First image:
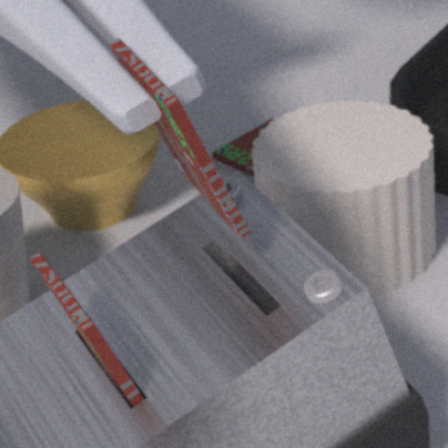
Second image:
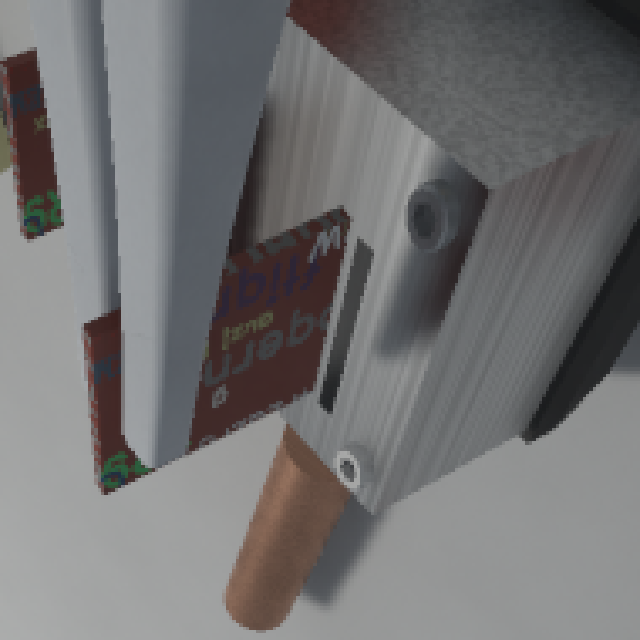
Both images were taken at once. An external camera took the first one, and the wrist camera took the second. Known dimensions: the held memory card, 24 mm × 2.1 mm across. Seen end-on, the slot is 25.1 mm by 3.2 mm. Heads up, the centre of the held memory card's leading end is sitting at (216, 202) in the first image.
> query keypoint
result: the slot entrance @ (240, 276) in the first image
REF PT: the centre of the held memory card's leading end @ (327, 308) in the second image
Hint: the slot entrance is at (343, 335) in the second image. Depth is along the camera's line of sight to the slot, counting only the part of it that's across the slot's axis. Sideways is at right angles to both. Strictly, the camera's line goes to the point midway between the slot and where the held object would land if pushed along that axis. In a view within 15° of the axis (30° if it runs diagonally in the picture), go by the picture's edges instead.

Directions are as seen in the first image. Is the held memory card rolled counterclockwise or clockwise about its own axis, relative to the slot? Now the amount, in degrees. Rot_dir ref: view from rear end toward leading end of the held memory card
Clockwise, 2.1 degrees

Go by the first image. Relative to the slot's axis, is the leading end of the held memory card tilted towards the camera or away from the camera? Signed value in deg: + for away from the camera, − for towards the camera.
3.0

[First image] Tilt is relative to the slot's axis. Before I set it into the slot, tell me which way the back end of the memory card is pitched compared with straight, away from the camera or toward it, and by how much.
Toward the camera by 3.0°

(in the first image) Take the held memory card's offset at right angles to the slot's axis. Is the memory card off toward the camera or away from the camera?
away from the camera

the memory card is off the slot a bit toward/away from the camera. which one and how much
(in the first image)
away, 11.2 mm

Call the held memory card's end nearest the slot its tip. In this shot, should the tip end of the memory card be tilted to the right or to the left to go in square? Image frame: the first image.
It should be tilted to the left.

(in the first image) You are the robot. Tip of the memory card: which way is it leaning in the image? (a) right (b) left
a
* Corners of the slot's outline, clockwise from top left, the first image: (201, 248), (216, 239), (281, 305), (266, 316)
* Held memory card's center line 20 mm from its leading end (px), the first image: (171, 123)
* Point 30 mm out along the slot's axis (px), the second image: (156, 428)
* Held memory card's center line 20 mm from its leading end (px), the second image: (183, 377)
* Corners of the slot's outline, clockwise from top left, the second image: (358, 236), (374, 252), (331, 416), (318, 402)
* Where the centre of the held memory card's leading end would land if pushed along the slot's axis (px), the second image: (384, 280)
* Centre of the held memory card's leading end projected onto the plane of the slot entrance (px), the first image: (232, 236)
